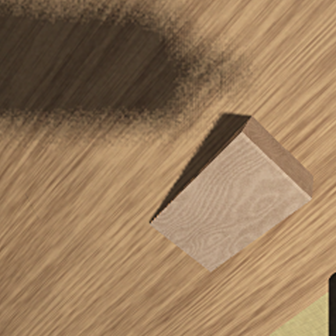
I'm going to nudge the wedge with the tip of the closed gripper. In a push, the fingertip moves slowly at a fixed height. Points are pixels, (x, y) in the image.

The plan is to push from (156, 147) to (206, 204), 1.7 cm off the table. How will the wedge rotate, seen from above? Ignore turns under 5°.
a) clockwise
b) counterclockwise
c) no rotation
b
